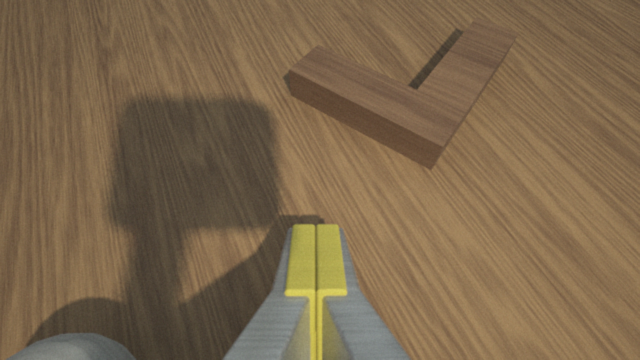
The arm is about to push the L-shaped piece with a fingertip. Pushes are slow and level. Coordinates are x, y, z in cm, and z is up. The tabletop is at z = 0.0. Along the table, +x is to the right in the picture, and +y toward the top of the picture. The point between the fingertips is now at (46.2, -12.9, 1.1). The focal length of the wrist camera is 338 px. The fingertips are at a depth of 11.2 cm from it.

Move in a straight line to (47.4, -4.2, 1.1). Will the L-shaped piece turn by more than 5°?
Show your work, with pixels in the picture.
The push goes from (315, 256) to (344, 78).
In the picture, it goes mostly up.
The center of mass is at (417, 88). Projected to the push's height, it's at (419, 82).
The push's line passes left of the center of mass.
Pushing up, left of the center of mass, turns it clockwise.
Answer: Yes.

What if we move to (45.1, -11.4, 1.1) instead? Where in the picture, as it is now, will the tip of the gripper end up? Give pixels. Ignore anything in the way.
(285, 216)

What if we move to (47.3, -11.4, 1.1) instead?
(348, 216)
